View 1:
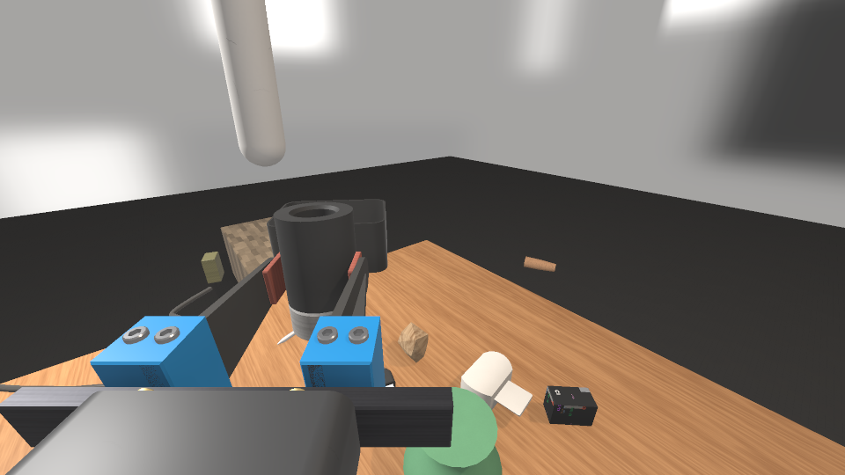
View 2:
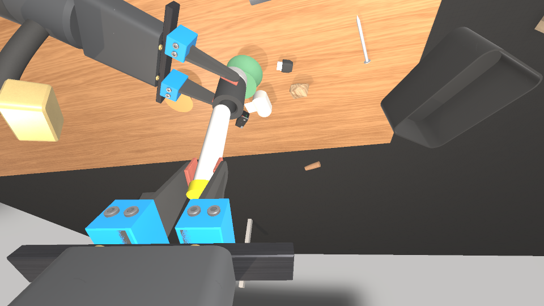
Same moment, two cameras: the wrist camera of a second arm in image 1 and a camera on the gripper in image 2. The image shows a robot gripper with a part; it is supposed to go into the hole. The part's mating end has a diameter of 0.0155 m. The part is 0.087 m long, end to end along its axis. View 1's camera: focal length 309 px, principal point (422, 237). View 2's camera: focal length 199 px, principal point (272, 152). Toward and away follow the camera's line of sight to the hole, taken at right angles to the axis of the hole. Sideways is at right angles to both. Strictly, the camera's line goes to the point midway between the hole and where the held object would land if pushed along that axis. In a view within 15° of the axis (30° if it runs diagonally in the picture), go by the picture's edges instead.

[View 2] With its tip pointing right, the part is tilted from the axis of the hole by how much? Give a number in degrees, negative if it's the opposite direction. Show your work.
Tip at (222, 107)
50 mm back along its center line: (212, 150)
If it were straight, that would be at (212, 150)
The difference has a component of 0.0 px left
At about 1.4 px/mm, that's 0.0 / 1.4 = 0.0 mm
Its tail end leans asin(0.0 / 50) = 0° that way
Final answer: 0
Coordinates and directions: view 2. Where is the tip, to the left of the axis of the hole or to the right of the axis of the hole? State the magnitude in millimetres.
left, 4.7 mm
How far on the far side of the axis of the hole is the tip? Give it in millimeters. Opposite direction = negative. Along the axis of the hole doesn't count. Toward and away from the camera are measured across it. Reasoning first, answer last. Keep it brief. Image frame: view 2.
View 2: tip at (222, 107), hole at (227, 107)
View 1: tip at (266, 166), hole at (314, 210)
Let g be the gap along the axis, d the offset away from view 2's camera, and s the offset to the right in view 2
s ≈ -4.7 mm
In view 2 it looks 1.2 mm out along the axis: 0.64 g + 0.77 d + 0.01 s = 1.2
In view 1 it looks 18.2 mm out along the axis: 0.97 g - 0.05 d + 0.24 s = 18.2
Solving: g = 19.2 mm, d = -14.3 mm
Final answer: -14.3
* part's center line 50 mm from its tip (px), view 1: (239, 7)
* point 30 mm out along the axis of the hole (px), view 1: (305, 135)
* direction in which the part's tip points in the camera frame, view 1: [0.00, 0.94, 0.34]
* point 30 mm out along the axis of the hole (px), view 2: (223, 128)
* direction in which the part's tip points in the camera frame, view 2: [-0.01, -0.78, 0.63]
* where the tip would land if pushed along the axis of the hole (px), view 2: (225, 95)
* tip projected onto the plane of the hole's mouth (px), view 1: (274, 215)
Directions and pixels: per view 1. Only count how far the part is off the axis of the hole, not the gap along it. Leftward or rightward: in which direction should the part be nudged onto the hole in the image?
Rightward
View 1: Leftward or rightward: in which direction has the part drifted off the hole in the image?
Leftward
